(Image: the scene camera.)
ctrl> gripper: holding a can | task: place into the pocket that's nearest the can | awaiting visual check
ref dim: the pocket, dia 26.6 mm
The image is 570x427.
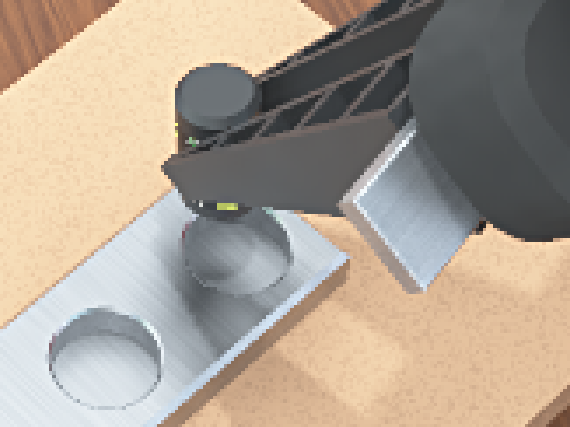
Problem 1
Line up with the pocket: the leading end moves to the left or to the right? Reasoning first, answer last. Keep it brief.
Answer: Leading end at (221, 191), pocket at (237, 246)
Gap along the axis ≈ 11.4 mm
Pushed straight in, it lands at (218, 217)
Its miss has a component of 21.2 px to the left
Scale that way ≈ 4.06 px/mm
Offset = 21.2 / 4.06 = 5.2 mm
Answer: right
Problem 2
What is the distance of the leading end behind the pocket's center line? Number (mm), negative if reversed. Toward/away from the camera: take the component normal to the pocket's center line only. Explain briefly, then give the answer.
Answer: Leading end at (221, 191), pocket at (237, 246)
Gap along the axis ≈ 11.4 mm
Pushed straight in, it lands at (218, 217)
Its miss has a component of 26.6 px away from the viewer
Scale that way ≈ 3.4 px/mm
Offset = 26.6 / 3.4 = 7.8 mm
Answer: 7.8
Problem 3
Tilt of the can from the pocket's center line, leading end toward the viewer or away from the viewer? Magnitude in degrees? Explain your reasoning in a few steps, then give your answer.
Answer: If it were straight, the can would be seen about 34° from end-on
It's seen about 39° from end-on
Its top leans 39 - 34 = 5° away from the viewer, so its leading end points toward the viewer
Answer: 5° toward
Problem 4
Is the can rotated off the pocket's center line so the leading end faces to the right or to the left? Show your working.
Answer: Leading end at (221, 191)
30 mm back along its center line: (218, 111)
If it were straight, that would be at (228, 120)
The difference has a component of 10.5 px to the left
At about 4.23 px/mm, that's 10.5 / 4.23 = 2.5 mm
Its top leans asin(2.5 / 30) = 5° that way, so its leading end points to the right
Answer: right
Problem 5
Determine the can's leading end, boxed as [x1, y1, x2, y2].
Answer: [187, 165, 255, 218]
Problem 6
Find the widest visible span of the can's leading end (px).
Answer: 68
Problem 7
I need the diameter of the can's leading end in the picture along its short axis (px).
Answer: 53
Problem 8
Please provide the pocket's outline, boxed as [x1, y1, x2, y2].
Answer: [183, 201, 290, 292]
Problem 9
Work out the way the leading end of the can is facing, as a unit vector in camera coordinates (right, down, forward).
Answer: [0.09, 0.71, 0.69]
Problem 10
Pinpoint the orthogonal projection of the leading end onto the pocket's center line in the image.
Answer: (240, 220)
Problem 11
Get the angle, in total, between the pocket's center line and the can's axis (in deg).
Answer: 7
